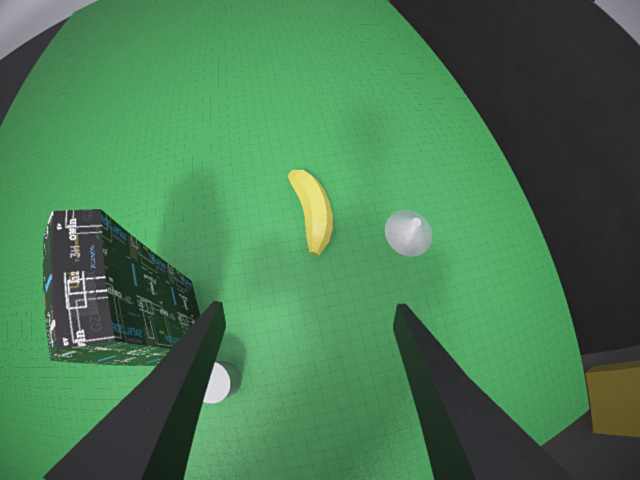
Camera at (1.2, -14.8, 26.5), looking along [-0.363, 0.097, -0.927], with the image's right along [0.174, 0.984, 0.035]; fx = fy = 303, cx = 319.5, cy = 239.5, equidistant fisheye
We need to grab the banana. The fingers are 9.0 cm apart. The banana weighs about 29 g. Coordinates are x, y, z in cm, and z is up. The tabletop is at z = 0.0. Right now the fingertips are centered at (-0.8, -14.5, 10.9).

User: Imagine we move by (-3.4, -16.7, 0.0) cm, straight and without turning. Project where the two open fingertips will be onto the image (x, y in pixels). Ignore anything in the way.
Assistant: (23, 283) and (105, 296)

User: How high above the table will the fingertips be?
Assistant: 10.9 cm

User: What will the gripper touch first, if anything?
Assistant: The carton
